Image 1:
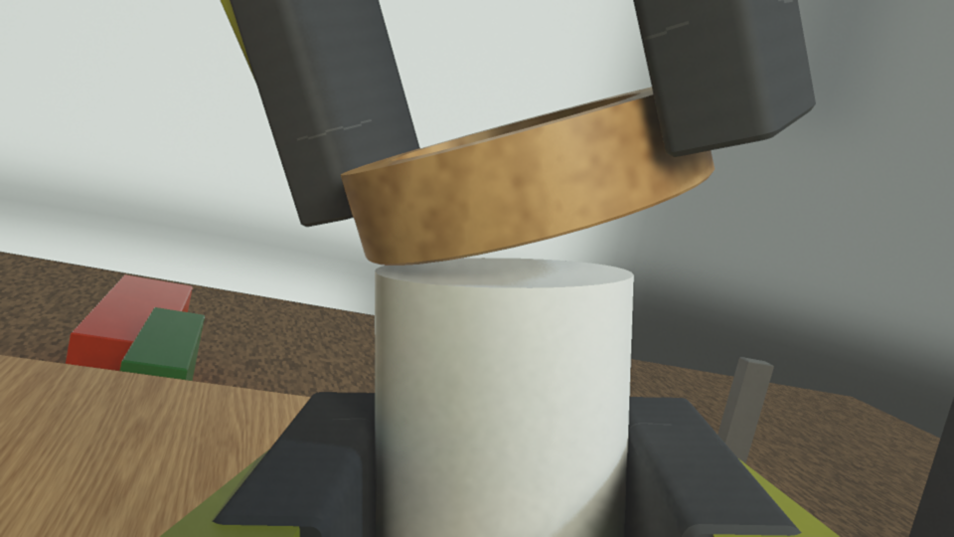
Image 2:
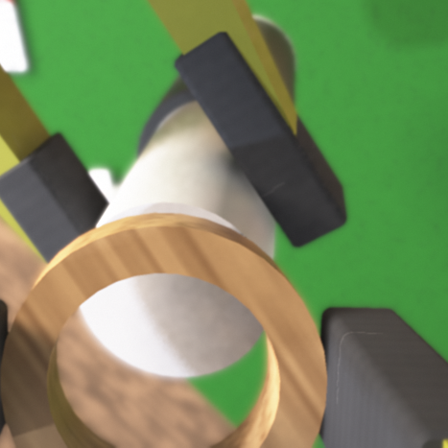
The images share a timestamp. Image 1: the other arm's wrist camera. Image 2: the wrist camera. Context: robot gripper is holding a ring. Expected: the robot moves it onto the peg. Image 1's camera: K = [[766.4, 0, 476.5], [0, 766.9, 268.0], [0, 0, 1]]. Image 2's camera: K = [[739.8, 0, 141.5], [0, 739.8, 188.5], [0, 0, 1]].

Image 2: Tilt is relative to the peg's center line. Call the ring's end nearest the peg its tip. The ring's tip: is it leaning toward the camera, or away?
away
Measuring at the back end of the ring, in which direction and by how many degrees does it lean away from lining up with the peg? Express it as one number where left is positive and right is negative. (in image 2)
-6.2°
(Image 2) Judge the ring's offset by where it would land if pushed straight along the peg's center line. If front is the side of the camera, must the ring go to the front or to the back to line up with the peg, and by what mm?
To the front, 5.6 mm.
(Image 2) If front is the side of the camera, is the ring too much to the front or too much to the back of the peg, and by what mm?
Too much to the back, 5.6 mm.
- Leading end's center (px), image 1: (535, 210)
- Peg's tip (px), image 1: (503, 270)
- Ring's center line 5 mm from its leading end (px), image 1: (523, 163)
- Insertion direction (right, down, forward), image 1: [-0.01, 0.99, 0.11]
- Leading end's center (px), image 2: (162, 357)
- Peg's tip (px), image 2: (171, 293)
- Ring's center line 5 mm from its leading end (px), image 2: (162, 373)
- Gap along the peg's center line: 5.8 mm
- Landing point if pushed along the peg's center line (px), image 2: (169, 332)
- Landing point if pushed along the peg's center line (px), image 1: (534, 265)
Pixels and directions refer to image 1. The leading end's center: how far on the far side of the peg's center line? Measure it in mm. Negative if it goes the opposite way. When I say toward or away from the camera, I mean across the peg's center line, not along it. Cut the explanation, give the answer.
4.8
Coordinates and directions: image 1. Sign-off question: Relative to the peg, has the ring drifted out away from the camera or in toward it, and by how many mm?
Out away from the camera, 4.8 mm
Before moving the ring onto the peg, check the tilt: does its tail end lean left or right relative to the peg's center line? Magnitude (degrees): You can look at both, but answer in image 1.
Left, 15.4°
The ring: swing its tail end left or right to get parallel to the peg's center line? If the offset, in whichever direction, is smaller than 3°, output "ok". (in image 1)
Right
